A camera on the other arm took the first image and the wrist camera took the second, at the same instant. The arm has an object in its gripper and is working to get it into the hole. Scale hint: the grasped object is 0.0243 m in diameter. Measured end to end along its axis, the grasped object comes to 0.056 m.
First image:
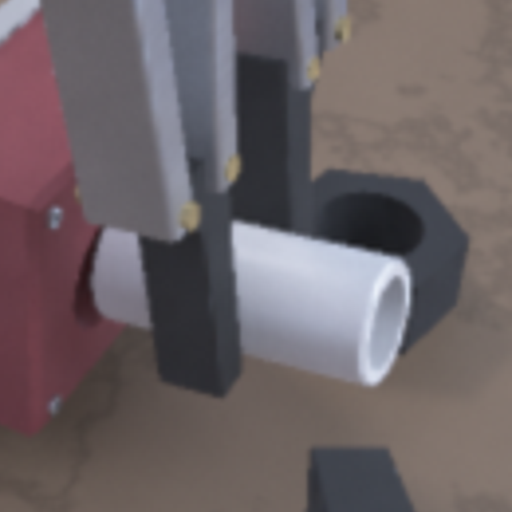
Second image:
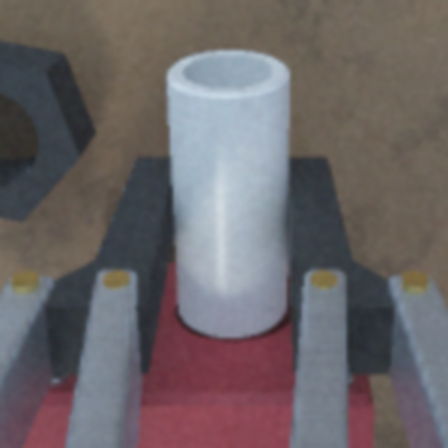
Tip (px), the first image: (123,259)
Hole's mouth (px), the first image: (107,265)
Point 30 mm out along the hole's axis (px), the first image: (242,316)
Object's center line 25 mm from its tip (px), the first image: (237,287)
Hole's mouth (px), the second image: (235,309)
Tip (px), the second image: (232,302)
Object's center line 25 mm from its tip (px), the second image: (231,205)
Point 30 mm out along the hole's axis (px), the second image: (234,185)
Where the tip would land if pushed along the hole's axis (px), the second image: (233,315)
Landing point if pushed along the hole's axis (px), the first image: (108,253)
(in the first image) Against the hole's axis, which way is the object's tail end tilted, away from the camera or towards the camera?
Towards
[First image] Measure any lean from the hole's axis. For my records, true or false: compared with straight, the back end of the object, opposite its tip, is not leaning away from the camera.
True
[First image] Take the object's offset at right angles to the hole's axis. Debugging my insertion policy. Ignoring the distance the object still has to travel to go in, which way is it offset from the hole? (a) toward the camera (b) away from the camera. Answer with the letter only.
a
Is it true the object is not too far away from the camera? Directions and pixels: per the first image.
Yes
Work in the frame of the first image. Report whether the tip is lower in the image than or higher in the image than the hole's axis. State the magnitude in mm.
2.3 mm higher
